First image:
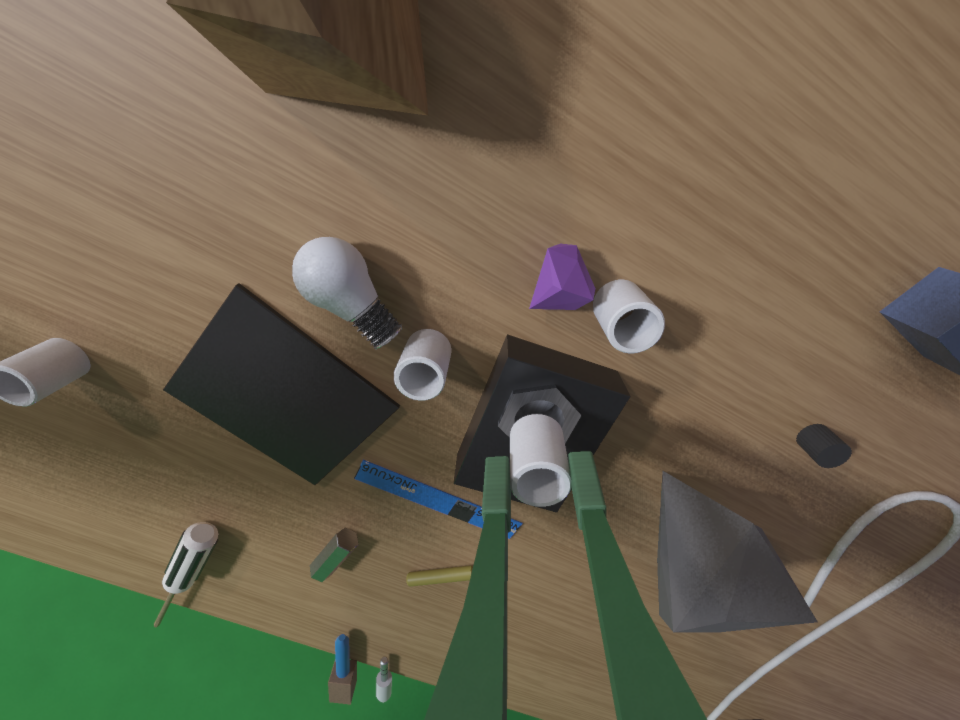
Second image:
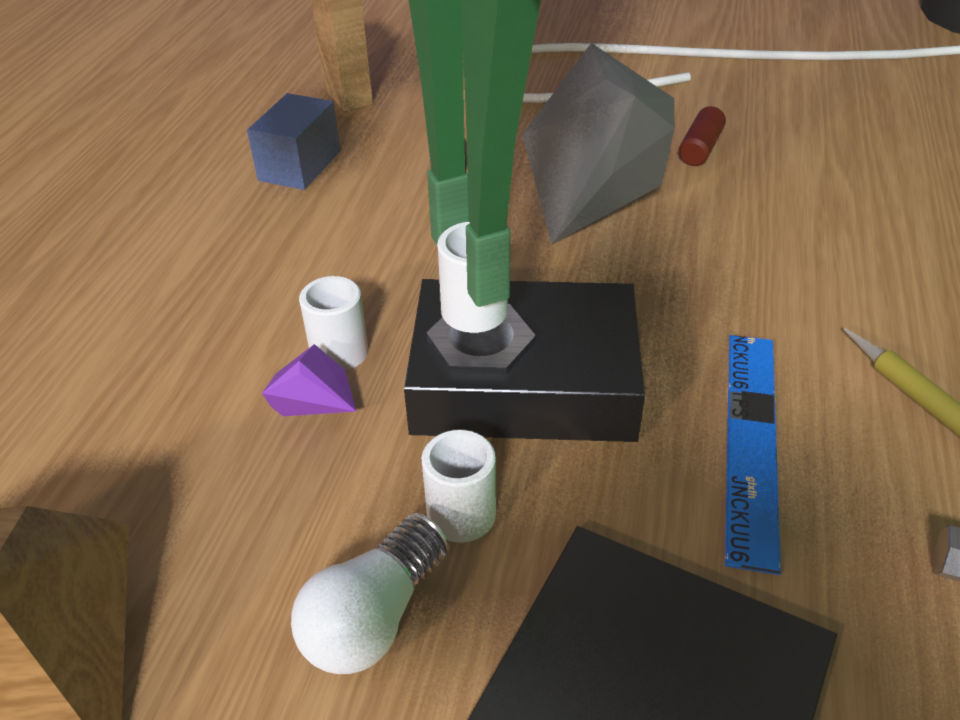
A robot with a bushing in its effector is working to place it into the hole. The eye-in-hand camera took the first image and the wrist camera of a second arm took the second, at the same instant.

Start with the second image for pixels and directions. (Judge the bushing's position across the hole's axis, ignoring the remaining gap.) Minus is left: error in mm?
-2.0 mm

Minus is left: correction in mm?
2.0 mm

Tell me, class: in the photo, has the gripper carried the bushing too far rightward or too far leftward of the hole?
It has carried it too far leftward.

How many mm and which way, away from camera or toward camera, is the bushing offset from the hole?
3.2 mm toward the camera.

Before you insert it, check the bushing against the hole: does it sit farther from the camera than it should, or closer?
Closer
